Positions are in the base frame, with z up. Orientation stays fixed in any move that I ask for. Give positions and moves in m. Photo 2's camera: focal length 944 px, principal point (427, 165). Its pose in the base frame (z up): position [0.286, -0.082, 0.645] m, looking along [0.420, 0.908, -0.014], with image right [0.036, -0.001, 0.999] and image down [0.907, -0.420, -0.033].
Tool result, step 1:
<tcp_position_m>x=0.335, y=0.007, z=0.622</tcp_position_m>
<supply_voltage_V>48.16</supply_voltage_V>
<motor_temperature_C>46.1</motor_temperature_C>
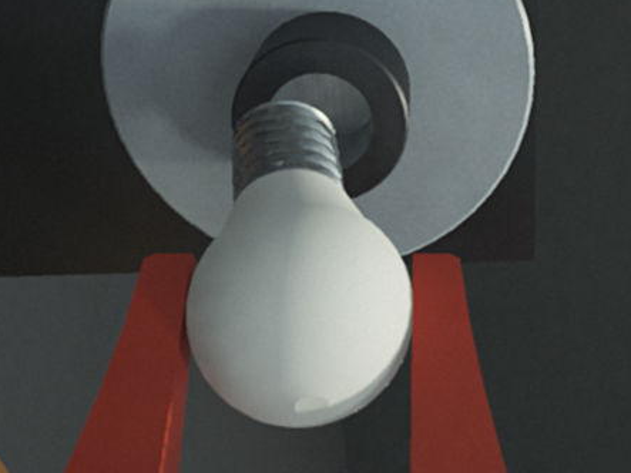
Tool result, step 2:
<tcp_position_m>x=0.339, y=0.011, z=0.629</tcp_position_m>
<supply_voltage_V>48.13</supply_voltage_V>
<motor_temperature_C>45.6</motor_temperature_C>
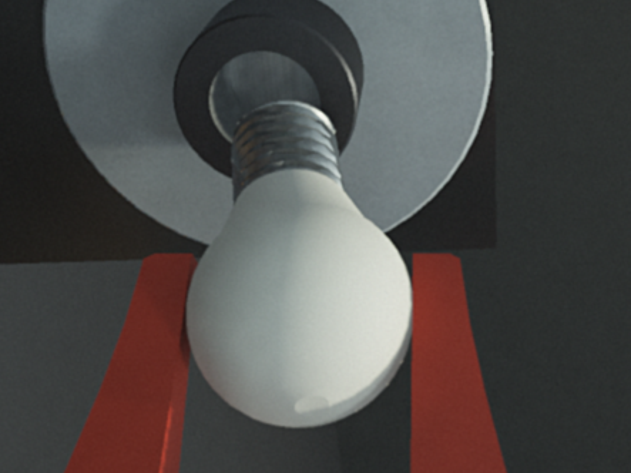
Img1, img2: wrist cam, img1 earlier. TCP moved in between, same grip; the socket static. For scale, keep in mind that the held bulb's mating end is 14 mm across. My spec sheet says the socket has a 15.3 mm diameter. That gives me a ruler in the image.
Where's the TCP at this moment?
x=0.339, y=0.011, z=0.629
